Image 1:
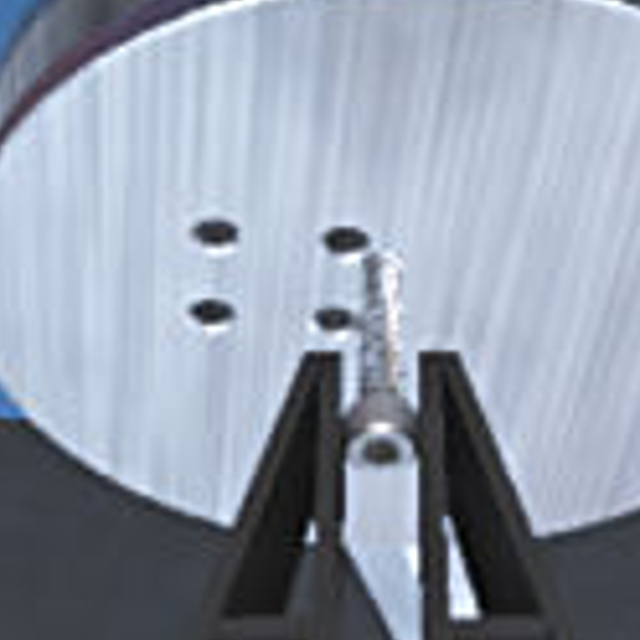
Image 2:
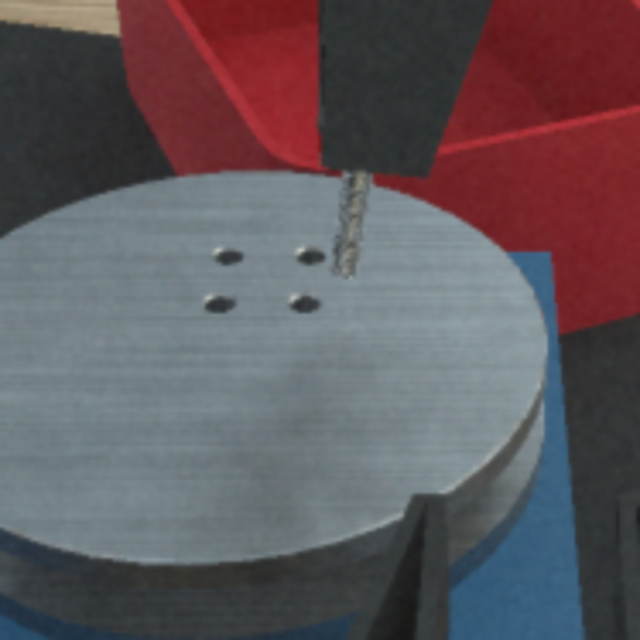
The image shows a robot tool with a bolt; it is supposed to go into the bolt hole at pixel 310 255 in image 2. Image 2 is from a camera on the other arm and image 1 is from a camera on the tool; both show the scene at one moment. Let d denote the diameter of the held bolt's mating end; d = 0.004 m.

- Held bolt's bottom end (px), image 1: (380, 266)
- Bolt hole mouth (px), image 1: (215, 236)
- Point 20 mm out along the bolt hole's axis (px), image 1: (204, 407)
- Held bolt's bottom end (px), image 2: (343, 271)
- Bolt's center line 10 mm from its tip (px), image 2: (352, 212)
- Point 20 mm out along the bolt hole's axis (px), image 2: (302, 141)
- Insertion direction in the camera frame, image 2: [-0.03, 0.78, 0.62]
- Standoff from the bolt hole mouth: 7.6 mm
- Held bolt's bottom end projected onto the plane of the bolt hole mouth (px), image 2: (346, 313)
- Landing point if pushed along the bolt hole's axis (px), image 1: (380, 204)
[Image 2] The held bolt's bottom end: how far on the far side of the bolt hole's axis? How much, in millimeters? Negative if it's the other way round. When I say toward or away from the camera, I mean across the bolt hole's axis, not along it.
-15.8
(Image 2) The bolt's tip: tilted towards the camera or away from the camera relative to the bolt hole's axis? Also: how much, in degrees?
0°
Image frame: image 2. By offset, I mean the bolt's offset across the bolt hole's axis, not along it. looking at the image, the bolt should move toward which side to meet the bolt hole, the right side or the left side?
the left side
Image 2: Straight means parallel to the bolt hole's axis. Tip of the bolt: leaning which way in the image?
Left
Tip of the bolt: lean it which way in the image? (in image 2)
Right
